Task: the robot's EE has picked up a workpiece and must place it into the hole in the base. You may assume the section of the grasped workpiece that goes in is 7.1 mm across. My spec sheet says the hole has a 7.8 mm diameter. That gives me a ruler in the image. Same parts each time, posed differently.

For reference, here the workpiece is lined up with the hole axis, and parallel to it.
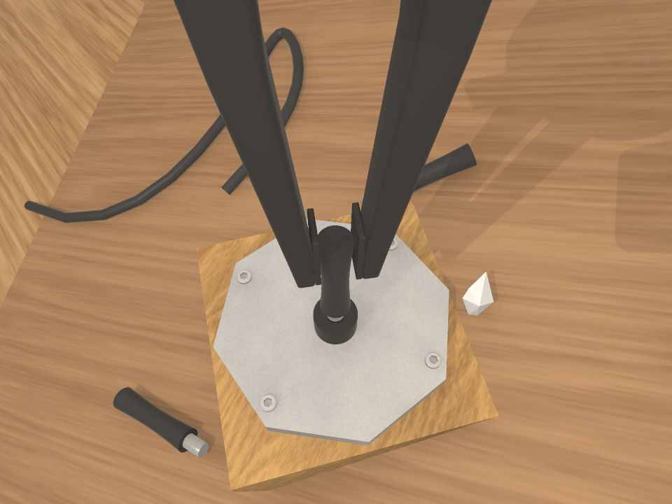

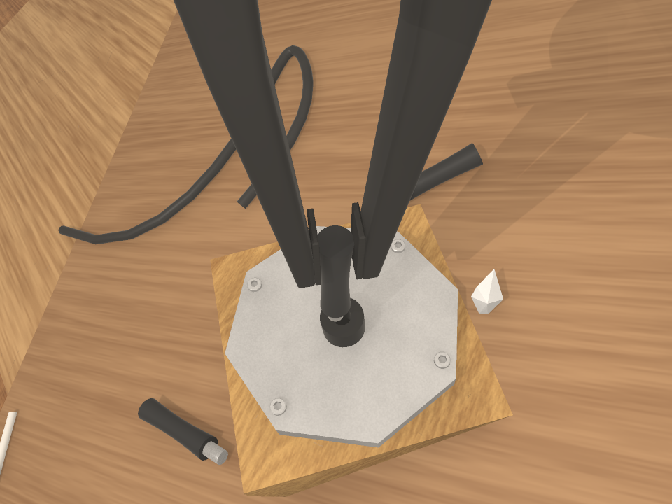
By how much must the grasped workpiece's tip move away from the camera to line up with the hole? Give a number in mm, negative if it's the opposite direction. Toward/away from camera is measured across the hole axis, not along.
-0.6
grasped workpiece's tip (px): (335, 313)
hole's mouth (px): (341, 316)
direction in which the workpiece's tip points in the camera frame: [0.00, 0.49, 0.87]
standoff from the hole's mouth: 2.6 mm

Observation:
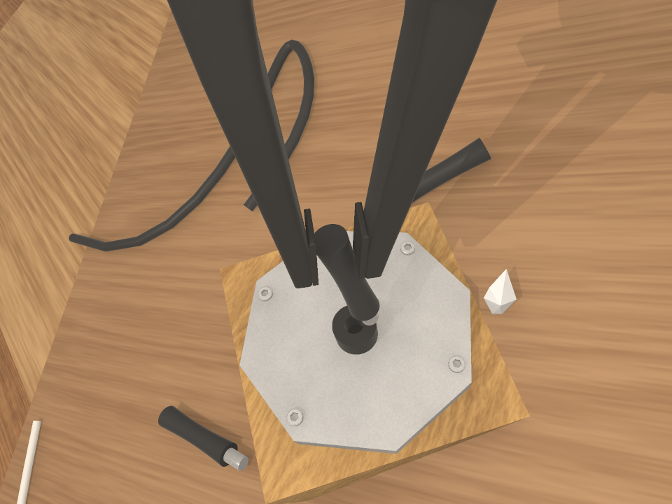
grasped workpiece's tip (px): (370, 317)
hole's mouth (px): (354, 324)
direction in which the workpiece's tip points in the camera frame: [0.28, 0.52, 0.81]
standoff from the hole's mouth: 4.1 mm

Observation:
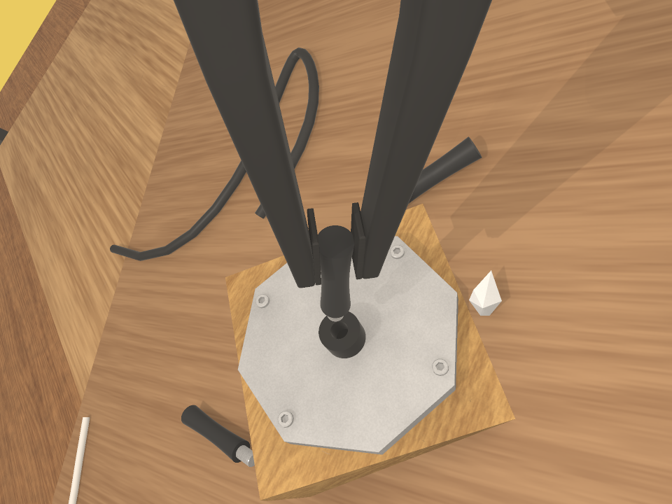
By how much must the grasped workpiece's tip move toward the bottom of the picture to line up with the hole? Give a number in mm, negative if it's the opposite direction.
3.0
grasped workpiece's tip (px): (335, 313)
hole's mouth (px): (339, 330)
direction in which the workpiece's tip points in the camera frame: [0.00, 0.49, 0.87]
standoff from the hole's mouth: 11.5 mm

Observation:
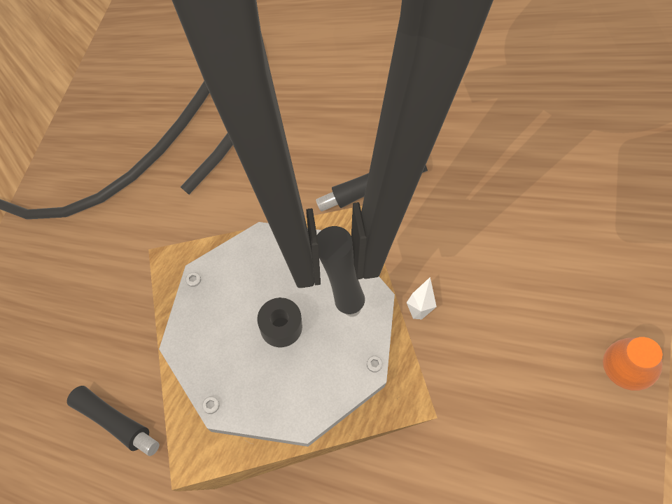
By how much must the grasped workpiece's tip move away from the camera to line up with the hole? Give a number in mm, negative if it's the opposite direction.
-0.5
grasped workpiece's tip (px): (352, 308)
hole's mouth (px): (279, 317)
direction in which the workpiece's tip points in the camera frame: [0.13, 0.45, 0.88]
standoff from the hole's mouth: 5.6 mm
